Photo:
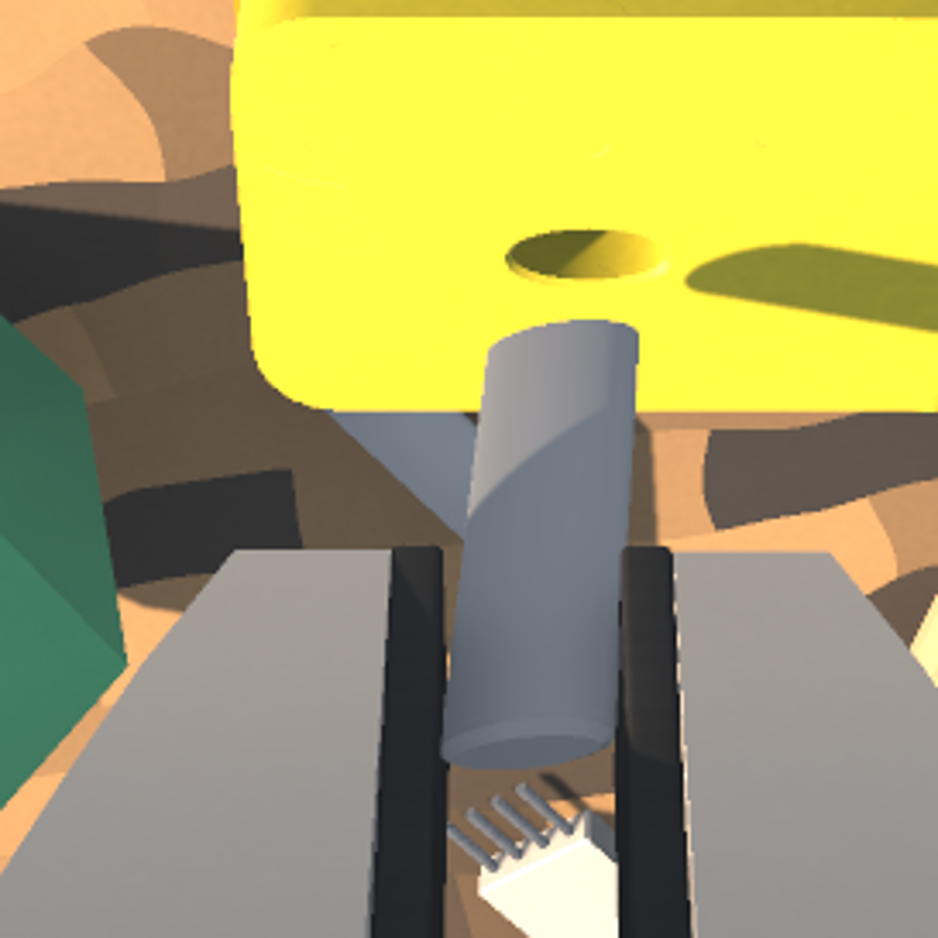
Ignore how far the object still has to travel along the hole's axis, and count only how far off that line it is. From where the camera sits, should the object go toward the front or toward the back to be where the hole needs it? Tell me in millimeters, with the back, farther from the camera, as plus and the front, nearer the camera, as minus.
+1.3 mm
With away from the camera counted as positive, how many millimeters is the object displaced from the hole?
-1.3 mm
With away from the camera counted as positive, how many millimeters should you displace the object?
1.3 mm
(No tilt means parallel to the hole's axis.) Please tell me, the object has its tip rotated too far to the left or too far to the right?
Too far to the right.
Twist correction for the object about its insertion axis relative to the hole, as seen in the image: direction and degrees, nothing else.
clockwise 14°
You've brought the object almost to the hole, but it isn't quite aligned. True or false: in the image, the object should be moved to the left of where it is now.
False
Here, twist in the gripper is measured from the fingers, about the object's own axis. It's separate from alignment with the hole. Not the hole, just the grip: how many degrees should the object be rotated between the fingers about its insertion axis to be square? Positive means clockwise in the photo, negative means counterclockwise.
14°
